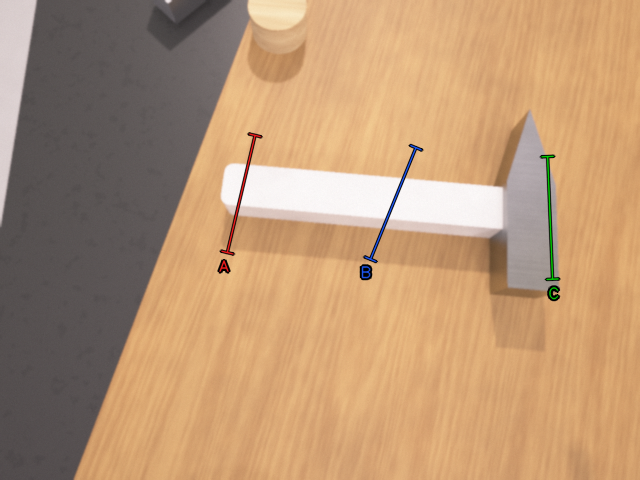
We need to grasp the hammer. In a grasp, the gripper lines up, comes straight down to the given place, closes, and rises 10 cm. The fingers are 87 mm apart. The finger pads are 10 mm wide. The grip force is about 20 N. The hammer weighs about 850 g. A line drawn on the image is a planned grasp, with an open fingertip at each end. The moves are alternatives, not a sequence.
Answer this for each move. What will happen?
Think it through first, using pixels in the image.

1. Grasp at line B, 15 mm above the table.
Open fingertips: (370, 259) and (415, 147)
Way in: clear.
The fingers overlap it by 9 mm from their tips.
Width at the pads: 32 mm
Once gripped, the pads press on it about 15° from head-on.
Weight: about 850 g
Center of mass: (507, 218), 77 mm horizontally from the middle of where it's gripped
That's more twist than the pads can resist.
Answer: It swings in the fingers, since they grip too far from its center of mass.

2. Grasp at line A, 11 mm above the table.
Open fingertips: (227, 252) and (255, 135)
Way in: clear.
The fingers overlap it by 13 mm from their tips.
Width at the pads: 29 mm
Once gripped, the pads press on it head-on.
Weight: about 850 g
Center of mass: (507, 218), 181 mm horizontally from the middle of where it's gripped
That's more twist than the pads can resist.
Answer: It swings in the fingers, since they grip too far from its center of mass.
